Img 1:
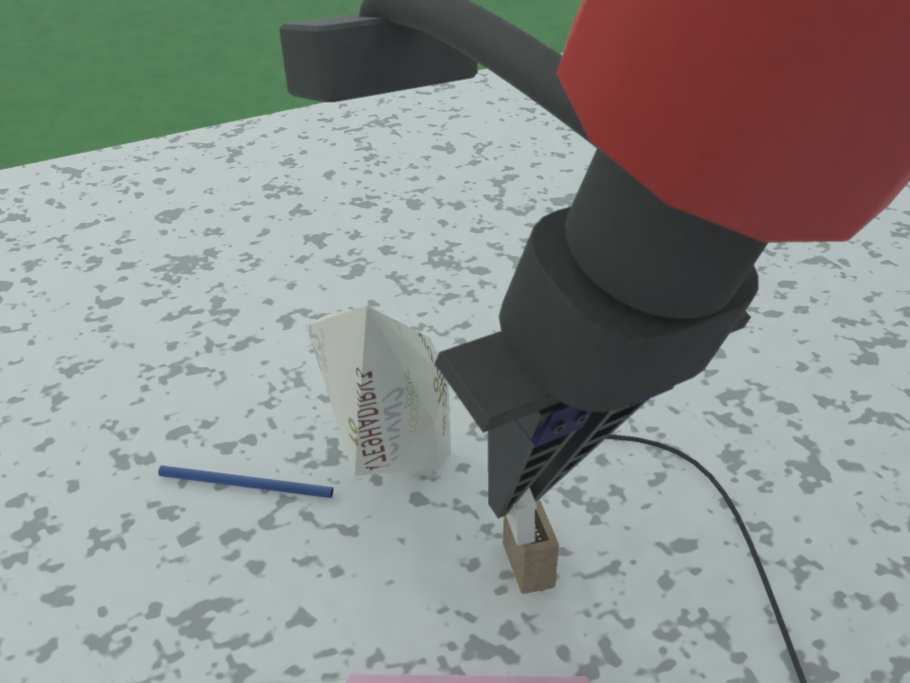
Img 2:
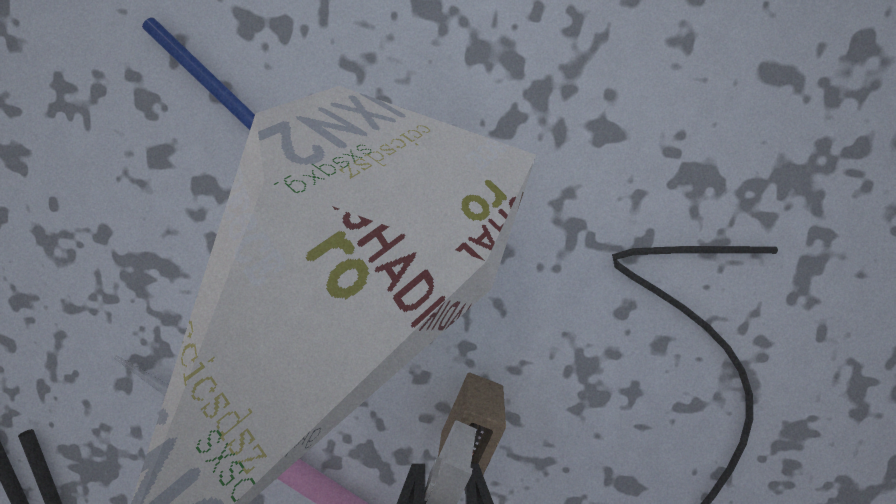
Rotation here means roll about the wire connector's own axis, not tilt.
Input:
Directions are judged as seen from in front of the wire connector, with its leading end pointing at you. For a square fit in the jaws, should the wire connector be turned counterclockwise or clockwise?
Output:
Clockwise
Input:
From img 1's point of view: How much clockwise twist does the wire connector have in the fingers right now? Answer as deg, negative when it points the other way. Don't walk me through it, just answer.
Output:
+21.3
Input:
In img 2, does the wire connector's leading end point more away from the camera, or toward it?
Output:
Away
